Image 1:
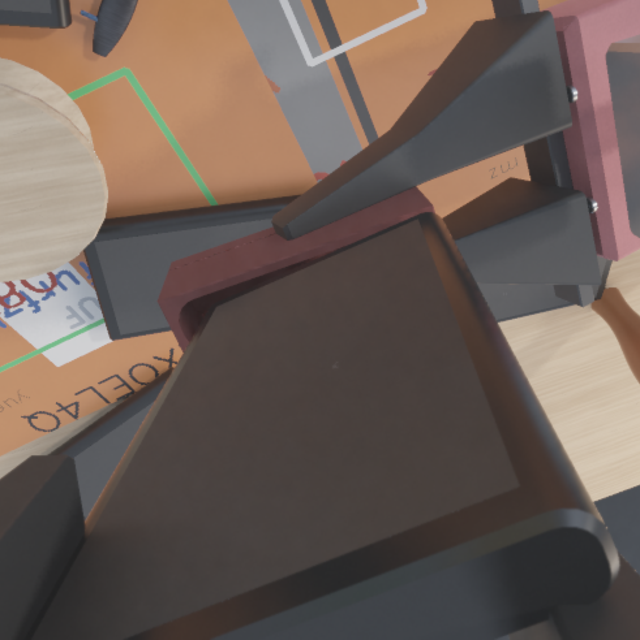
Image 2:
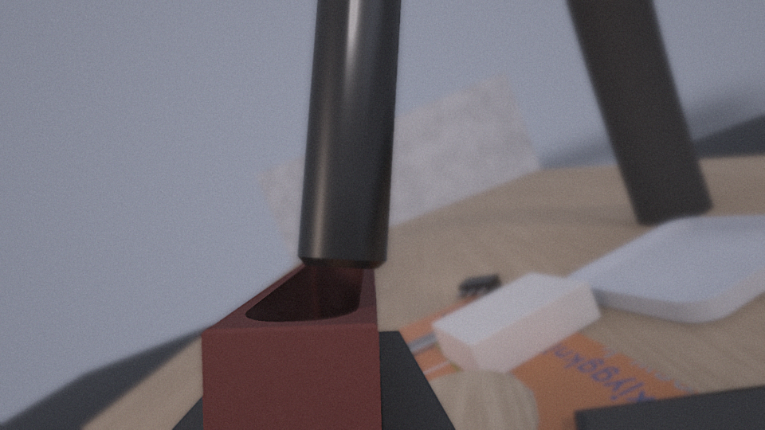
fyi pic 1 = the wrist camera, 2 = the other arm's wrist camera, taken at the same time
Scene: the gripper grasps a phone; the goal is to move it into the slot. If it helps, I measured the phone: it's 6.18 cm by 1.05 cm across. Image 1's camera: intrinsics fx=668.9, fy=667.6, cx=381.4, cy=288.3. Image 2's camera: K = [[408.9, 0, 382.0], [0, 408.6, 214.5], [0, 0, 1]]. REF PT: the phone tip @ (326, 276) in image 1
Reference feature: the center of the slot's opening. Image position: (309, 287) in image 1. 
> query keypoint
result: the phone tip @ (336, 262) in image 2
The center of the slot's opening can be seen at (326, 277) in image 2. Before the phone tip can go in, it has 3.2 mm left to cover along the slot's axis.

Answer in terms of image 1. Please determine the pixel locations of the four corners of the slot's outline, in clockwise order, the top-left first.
(170, 307), (426, 217), (441, 268), (194, 355)

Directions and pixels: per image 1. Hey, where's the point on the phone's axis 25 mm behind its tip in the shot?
(321, 314)

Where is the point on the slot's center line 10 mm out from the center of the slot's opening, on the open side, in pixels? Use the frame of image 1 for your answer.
(312, 303)

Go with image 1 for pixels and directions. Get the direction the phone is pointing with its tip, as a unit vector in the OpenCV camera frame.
[-0.04, -0.33, 0.94]

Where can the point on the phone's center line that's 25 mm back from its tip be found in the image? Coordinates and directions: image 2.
(345, 128)

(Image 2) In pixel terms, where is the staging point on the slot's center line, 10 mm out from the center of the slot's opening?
(324, 224)

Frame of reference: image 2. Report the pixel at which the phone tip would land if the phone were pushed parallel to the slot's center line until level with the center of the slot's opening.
(336, 280)

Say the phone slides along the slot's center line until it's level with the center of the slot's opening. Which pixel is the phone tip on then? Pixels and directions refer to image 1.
(325, 271)

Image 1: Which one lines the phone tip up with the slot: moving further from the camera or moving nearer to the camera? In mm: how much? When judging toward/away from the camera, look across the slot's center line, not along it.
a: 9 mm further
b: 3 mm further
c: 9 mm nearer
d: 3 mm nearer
b

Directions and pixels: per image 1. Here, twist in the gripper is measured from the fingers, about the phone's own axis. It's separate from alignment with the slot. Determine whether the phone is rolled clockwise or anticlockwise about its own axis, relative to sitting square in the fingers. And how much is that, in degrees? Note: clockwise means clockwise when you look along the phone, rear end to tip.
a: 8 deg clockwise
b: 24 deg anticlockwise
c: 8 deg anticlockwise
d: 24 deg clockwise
b

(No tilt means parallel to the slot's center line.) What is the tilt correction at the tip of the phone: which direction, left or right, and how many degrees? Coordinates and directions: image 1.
Left, 7°

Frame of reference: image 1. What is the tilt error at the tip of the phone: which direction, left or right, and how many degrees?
Right, 7°

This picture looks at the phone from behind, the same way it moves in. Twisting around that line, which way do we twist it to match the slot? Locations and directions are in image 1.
Clockwise.

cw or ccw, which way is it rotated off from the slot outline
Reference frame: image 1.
ccw

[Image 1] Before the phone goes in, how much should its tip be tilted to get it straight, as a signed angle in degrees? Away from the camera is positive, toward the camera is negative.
-4°

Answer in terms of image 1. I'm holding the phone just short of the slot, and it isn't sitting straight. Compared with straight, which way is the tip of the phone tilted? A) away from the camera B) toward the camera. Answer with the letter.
A
